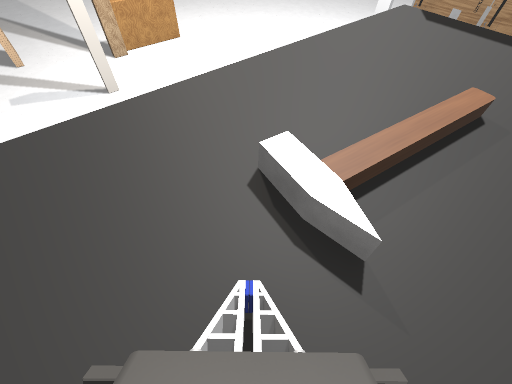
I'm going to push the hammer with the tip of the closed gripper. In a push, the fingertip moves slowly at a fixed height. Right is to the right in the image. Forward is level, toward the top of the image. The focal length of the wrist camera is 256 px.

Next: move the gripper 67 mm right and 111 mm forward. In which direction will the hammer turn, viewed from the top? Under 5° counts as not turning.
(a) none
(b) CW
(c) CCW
a
